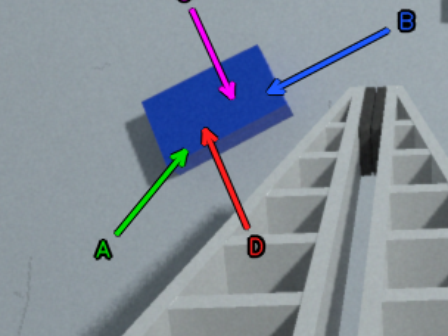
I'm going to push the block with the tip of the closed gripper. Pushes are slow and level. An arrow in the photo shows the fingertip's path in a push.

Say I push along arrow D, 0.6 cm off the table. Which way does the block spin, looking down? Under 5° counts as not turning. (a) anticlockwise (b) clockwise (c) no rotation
b
